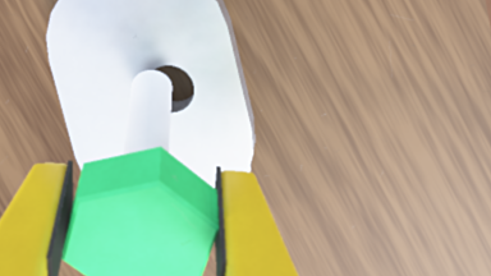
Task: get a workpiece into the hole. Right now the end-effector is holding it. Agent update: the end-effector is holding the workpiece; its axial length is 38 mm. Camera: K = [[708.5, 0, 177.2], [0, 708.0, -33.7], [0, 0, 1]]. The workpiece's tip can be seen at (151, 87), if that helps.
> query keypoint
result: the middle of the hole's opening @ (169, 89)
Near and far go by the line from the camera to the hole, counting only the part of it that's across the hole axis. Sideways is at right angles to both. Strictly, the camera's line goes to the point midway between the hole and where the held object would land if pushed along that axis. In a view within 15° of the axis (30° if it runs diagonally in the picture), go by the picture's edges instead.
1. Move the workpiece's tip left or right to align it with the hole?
Right

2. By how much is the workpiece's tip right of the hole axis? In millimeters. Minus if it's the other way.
-3.2

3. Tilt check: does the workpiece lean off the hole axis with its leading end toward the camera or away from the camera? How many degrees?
9.0 deg toward

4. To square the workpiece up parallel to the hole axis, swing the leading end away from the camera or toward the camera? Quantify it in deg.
9.0 deg away

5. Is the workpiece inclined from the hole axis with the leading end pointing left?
Yes

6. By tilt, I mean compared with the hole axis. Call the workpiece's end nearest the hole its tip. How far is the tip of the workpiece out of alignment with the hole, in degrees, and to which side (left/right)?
14.7 degrees, left

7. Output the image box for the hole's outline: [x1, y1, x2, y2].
[145, 65, 194, 112]

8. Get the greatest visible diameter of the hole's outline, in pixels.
50

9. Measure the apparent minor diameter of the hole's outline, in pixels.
46

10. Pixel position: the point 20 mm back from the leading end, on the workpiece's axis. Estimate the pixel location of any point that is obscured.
(146, 158)

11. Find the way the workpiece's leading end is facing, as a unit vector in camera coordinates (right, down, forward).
[0.01, -0.42, 0.91]

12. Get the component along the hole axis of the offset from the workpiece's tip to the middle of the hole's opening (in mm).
2.6

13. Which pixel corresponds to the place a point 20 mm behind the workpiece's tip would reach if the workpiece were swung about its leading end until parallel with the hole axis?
(125, 129)

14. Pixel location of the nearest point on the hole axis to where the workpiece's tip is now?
(167, 93)

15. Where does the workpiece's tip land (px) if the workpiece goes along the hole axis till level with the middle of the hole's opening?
(154, 82)
